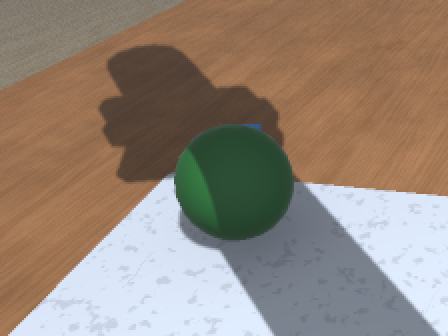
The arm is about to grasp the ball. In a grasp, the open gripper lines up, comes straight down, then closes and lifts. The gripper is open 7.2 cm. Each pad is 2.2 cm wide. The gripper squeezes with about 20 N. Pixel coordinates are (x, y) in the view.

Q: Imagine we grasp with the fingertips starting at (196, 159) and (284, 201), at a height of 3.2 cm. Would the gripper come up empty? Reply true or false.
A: false
